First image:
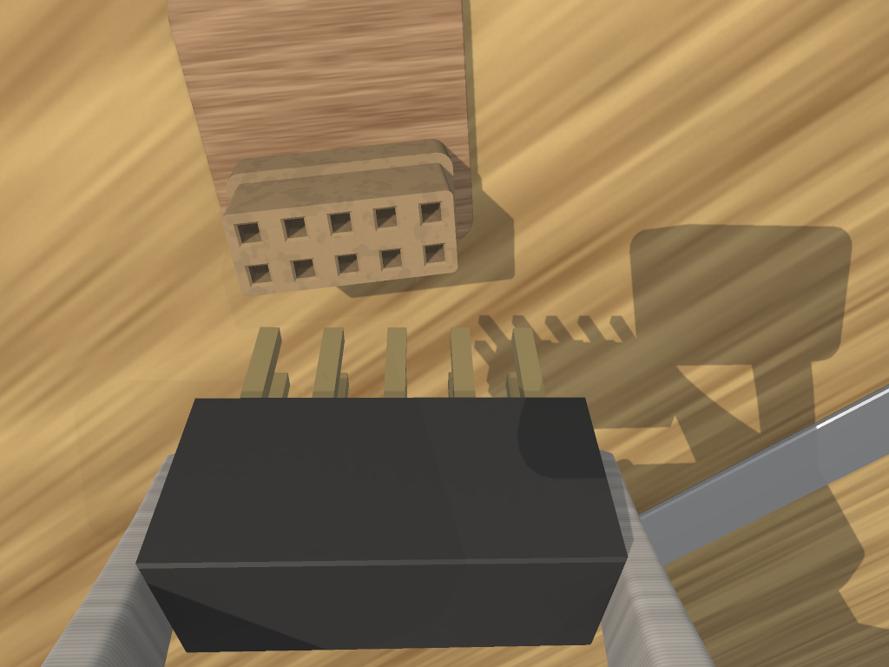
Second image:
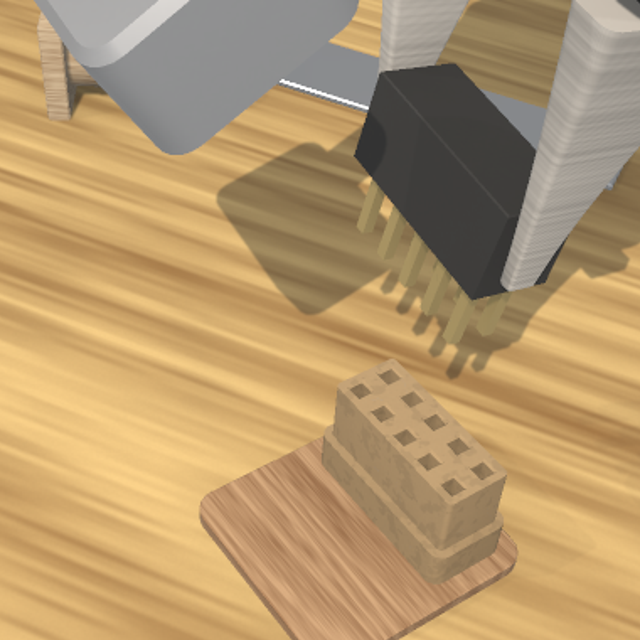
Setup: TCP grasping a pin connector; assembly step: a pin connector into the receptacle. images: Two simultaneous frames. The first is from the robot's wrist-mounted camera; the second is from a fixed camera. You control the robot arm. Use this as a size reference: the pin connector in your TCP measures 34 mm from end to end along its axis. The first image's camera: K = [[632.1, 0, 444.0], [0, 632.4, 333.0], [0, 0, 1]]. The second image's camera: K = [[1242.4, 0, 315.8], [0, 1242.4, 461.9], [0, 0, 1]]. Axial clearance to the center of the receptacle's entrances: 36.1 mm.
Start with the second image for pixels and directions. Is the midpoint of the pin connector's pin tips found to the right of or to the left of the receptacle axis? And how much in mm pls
4.7 mm left

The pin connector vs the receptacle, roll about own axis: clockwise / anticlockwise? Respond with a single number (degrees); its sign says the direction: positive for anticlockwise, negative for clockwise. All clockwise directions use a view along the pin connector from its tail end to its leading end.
-5

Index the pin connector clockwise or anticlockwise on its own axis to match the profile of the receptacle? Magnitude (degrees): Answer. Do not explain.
5° anticlockwise

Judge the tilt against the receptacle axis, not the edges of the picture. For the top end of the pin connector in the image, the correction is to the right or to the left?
left

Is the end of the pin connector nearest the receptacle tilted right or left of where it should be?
left

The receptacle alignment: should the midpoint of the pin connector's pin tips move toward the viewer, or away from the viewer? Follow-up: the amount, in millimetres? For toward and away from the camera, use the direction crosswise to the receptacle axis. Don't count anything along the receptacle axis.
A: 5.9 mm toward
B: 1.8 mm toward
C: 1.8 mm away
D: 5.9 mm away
A

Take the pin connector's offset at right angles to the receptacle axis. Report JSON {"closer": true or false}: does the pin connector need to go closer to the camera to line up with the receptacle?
{"closer": true}

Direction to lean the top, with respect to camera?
Toward the camera.

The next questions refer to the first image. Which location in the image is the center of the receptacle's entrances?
(344, 245)

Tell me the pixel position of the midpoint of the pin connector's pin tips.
(397, 357)

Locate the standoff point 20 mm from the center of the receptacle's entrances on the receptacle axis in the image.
(342, 299)

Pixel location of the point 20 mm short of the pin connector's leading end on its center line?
(393, 483)

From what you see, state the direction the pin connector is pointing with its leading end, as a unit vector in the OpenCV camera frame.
[-0.03, -0.66, 0.75]

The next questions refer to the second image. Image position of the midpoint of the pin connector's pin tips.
(422, 278)

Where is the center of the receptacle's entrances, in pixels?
(420, 428)

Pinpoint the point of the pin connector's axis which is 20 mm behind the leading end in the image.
(455, 197)

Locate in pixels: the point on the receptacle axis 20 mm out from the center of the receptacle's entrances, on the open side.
(432, 362)

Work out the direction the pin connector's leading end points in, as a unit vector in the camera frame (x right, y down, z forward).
[-0.23, 0.63, 0.74]

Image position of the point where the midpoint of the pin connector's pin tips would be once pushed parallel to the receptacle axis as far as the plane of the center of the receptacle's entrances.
(402, 404)

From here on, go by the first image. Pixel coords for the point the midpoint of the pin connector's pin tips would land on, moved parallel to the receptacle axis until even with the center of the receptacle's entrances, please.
(387, 244)

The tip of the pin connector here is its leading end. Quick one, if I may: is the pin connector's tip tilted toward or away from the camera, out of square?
Toward
